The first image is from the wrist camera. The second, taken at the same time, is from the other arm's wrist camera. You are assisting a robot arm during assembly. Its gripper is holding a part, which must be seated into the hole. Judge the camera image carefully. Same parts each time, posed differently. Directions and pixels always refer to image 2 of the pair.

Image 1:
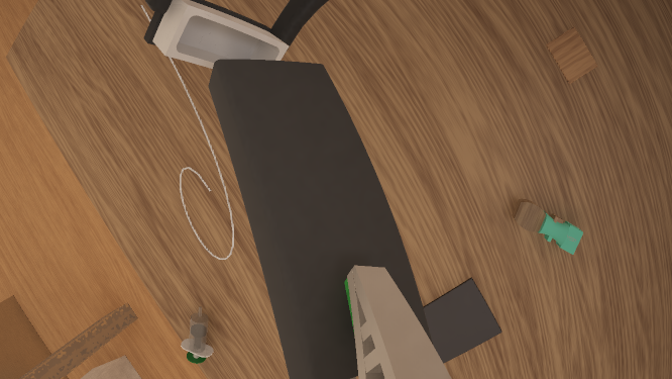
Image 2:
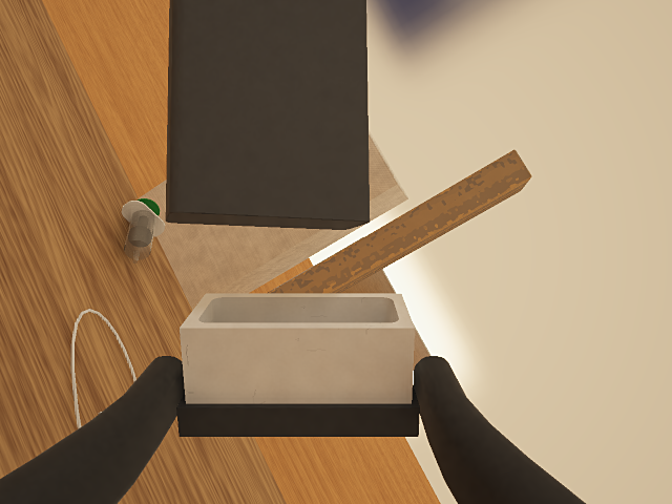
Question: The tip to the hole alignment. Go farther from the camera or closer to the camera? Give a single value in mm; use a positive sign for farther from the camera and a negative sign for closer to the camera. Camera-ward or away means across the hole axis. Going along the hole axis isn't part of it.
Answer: -0.9
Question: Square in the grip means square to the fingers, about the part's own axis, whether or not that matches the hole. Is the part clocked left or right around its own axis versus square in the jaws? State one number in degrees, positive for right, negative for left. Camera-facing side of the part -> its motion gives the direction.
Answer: -2
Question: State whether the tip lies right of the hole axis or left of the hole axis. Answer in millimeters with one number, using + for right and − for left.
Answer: -6.1
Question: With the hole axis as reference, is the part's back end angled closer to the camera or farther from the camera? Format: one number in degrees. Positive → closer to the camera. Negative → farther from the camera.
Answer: -19

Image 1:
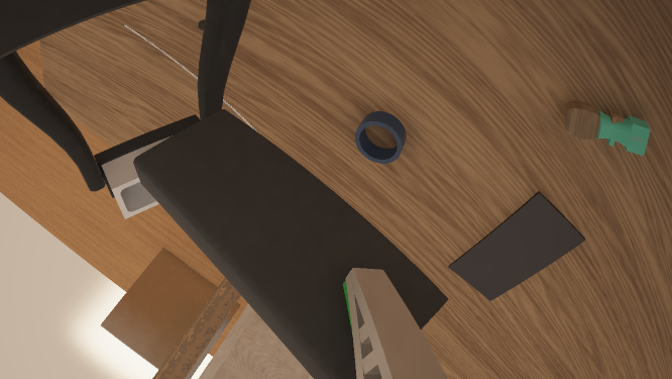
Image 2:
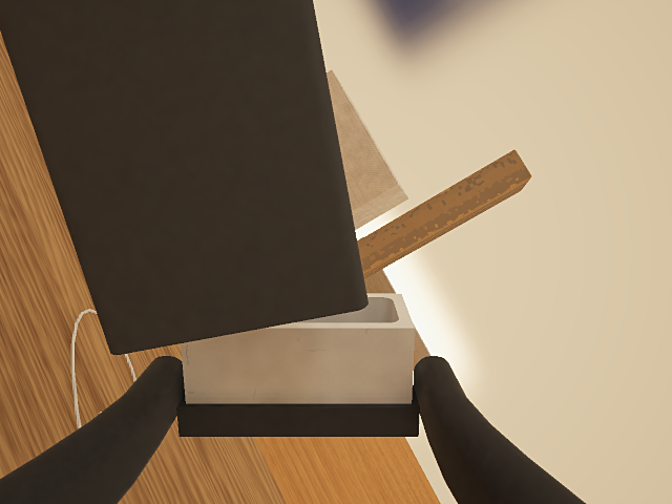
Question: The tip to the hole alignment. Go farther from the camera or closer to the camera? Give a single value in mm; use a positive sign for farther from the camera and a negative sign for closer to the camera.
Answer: +24.2
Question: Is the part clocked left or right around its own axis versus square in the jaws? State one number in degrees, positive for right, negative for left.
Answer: +12
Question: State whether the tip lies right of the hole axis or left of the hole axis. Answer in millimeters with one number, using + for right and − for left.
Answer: -10.7

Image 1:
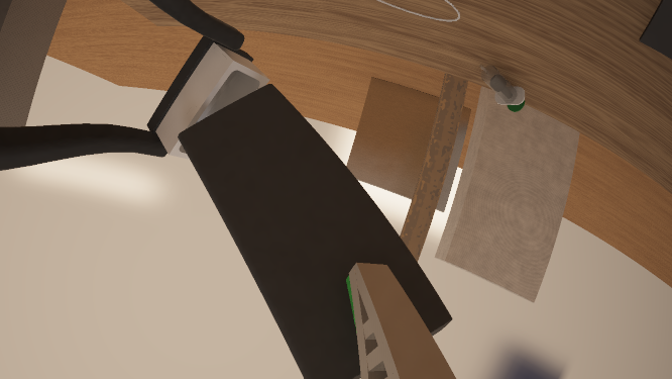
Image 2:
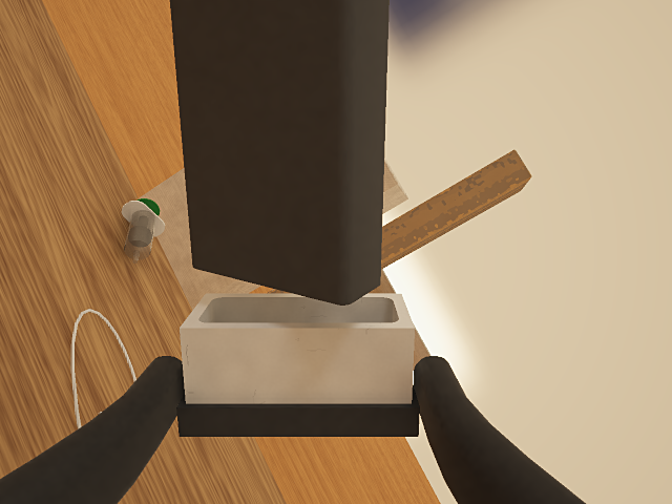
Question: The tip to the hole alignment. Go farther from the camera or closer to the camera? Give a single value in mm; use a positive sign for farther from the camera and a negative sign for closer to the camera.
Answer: +1.2
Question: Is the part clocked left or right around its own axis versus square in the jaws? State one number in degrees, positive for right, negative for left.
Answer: +27
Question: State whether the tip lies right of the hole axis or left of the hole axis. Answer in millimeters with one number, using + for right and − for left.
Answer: -3.8
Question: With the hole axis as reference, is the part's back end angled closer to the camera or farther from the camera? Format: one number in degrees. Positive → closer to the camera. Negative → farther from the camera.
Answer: +2

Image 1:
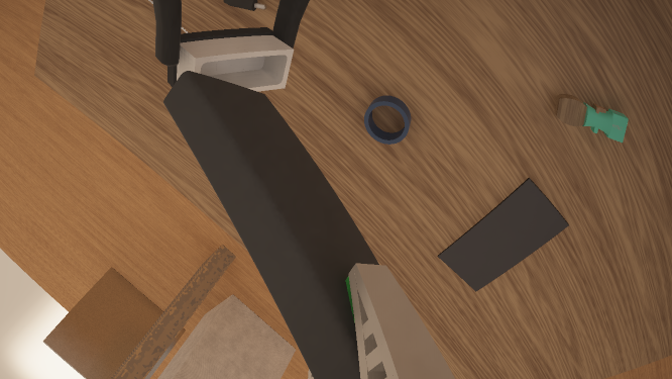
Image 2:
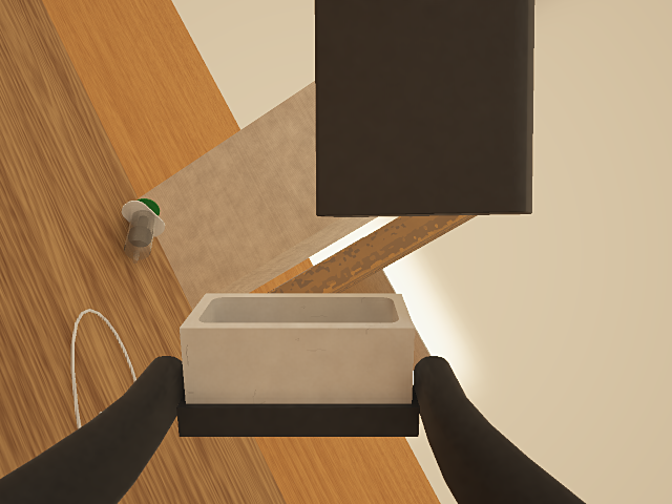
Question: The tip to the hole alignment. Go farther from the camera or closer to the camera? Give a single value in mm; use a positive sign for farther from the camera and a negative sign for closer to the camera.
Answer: +3.0
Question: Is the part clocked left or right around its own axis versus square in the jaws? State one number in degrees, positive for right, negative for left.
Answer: -27
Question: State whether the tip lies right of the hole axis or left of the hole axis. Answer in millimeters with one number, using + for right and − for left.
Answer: +25.0
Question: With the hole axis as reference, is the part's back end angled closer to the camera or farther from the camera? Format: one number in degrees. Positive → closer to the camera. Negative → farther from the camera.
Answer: -12
